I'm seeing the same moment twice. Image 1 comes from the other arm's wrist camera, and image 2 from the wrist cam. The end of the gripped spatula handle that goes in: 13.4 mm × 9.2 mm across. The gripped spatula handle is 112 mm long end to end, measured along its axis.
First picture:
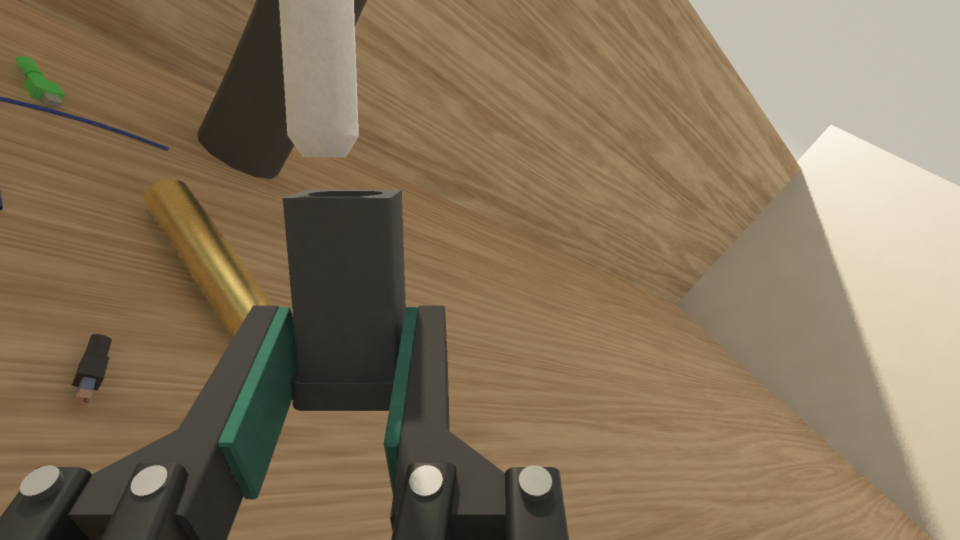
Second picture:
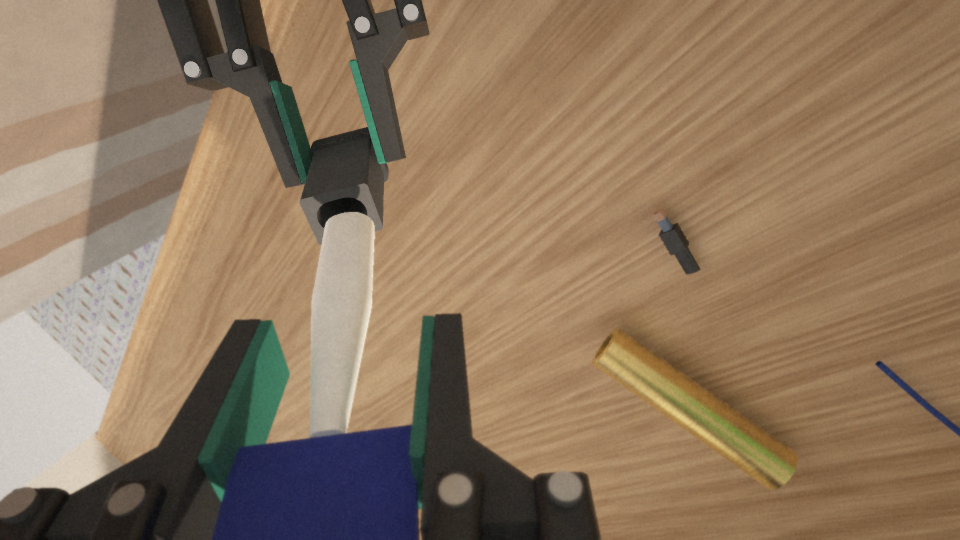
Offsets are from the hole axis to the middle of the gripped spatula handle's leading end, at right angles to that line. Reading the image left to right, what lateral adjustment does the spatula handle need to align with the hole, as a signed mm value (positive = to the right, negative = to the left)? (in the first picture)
+3.6 mm

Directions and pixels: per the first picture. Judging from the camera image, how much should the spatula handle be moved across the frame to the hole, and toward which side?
3.6 mm toward the right

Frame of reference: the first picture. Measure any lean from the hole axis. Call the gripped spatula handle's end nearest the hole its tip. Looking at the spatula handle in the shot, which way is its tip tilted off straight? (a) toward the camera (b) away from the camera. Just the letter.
a
